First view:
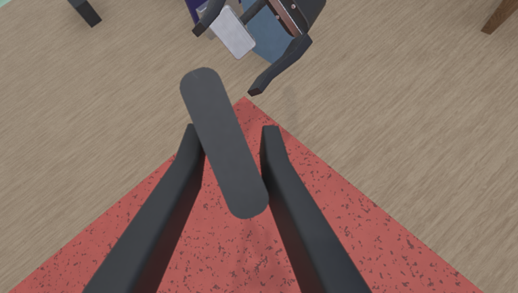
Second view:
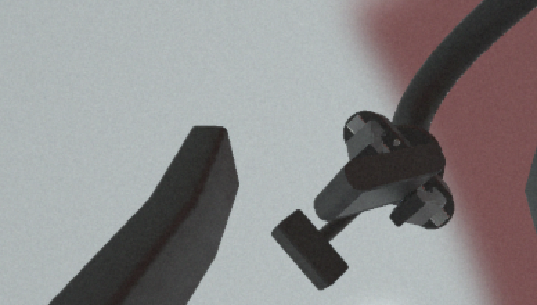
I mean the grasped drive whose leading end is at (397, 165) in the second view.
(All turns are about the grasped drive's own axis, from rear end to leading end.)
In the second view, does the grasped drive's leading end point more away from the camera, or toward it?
Toward
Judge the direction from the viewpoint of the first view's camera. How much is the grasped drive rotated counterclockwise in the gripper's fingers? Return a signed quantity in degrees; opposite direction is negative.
24
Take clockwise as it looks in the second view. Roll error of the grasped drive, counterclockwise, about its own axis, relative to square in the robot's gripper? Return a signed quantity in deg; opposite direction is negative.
-24
